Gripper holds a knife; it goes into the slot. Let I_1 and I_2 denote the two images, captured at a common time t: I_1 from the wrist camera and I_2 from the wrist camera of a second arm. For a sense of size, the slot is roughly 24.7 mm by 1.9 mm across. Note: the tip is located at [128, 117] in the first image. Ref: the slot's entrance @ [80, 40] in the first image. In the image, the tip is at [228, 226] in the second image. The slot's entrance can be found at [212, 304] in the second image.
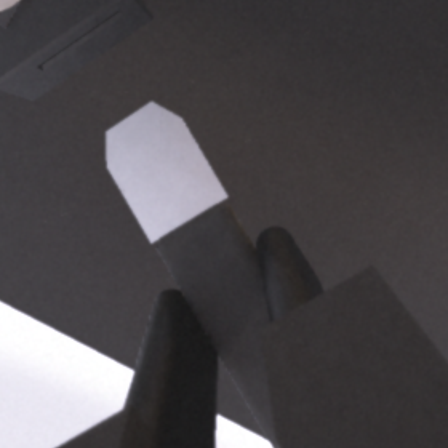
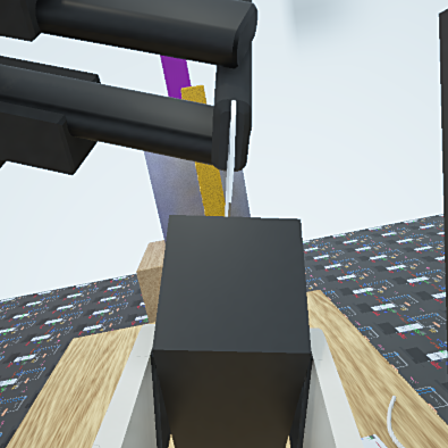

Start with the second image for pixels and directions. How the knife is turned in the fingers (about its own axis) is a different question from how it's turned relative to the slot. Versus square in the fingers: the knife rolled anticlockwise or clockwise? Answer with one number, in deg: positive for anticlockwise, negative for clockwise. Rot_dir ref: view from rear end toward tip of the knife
3

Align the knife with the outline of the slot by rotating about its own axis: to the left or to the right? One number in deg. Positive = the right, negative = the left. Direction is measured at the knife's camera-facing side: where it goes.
-3

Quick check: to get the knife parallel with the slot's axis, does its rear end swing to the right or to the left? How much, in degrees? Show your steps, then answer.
Tip at [228, 226]
50 mm back along its center line: [232, 102]
If it were straight, that would be at [232, 103]
The difference has a component of 0.1 px to the left
At about 3.46 px/mm, that's 0.1 / 3.46 = 0.0 mm
Its rear end leans asin(0.0 / 50) = 0° that way
Answer: 0 deg

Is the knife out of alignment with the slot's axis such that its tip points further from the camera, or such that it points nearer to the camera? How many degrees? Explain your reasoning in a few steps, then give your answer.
Tip at [228, 226]
50 mm back along its center line: [232, 102]
If it were straight, that would be at [232, 103]
The difference has a component of 1.2 px nearer to the camera
At about 3.26 px/mm, that's 1.2 / 3.26 = 0.4 mm
Its rear end leans asin(0.4 / 50) = 0° that way
Answer: 0 deg
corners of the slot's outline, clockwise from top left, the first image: [40, 66], [118, 12], [120, 15], [44, 67]
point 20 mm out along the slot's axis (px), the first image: [119, 106]
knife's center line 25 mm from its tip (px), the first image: [176, 198]
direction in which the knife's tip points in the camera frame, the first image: [-0.51, -0.86, 0.04]
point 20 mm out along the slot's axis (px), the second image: [216, 235]
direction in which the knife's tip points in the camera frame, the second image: [0.00, 0.84, -0.54]
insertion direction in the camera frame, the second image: [0.00, 0.84, -0.55]
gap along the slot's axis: 23.0 mm
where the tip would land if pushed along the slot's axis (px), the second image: [225, 304]
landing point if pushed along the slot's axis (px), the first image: [85, 43]
